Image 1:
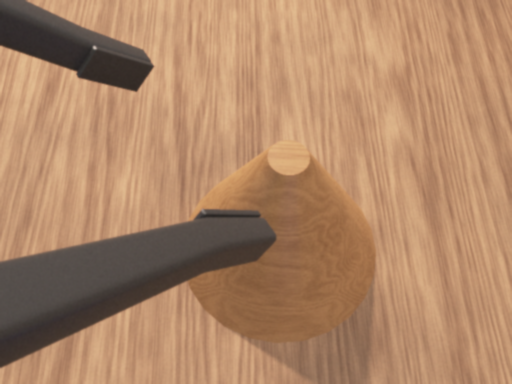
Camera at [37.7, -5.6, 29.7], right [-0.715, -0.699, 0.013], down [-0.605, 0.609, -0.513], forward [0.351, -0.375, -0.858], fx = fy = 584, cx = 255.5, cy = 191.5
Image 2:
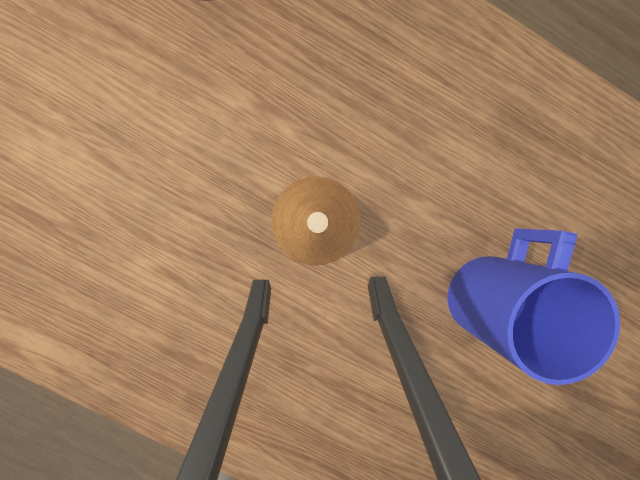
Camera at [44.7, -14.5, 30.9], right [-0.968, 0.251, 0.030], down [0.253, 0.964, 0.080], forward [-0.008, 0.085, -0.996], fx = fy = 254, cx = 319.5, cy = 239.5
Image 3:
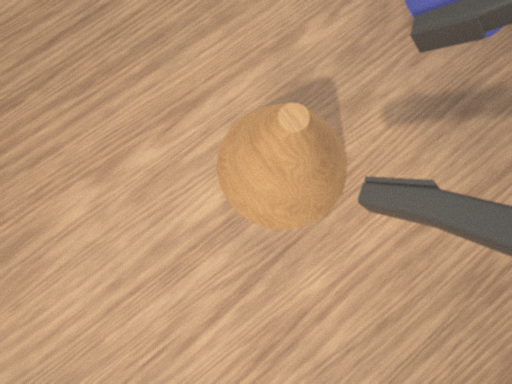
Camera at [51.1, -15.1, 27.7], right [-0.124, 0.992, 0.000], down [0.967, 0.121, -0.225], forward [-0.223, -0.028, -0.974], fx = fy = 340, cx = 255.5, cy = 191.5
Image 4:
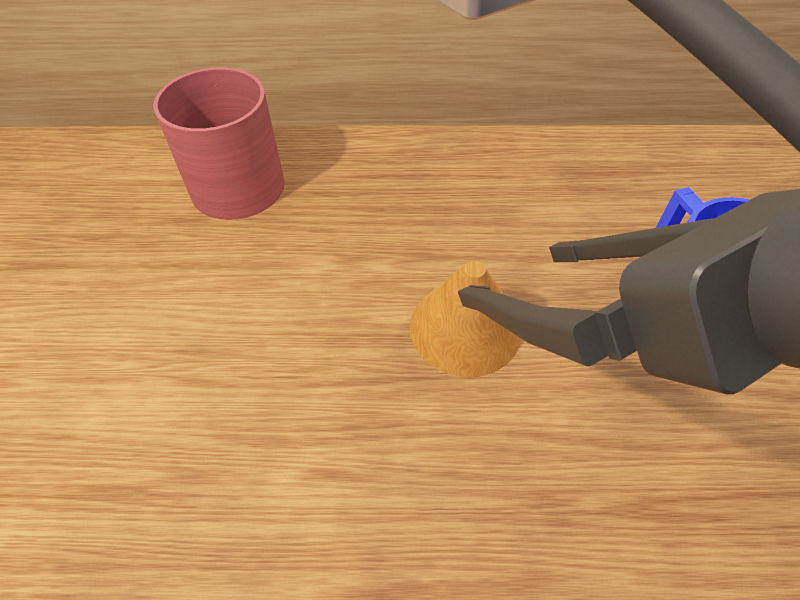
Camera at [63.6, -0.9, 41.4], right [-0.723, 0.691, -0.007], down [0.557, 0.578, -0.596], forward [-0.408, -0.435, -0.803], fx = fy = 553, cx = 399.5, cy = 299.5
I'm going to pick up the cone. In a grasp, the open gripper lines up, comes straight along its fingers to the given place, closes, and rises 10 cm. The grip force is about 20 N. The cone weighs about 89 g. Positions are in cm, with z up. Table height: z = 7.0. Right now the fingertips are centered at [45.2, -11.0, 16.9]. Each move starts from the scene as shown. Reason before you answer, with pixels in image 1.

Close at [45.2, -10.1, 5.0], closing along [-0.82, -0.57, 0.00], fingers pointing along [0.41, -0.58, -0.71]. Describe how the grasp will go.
Open fingertips: [138, 306] and [262, 326]
Their height above the table: -2.0 cm
Way in: a finger hits the table at [93, 349].
Answer: A finger hits the table on the way in.

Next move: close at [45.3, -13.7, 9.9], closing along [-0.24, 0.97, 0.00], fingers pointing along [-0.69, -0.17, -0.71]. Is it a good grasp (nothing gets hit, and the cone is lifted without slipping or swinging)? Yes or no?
Open fingertips: [218, 263] and [290, 158]
Their height above the table: 2.9 cm
Way in: a finger hits the cone at [283, 158].
Answer: No
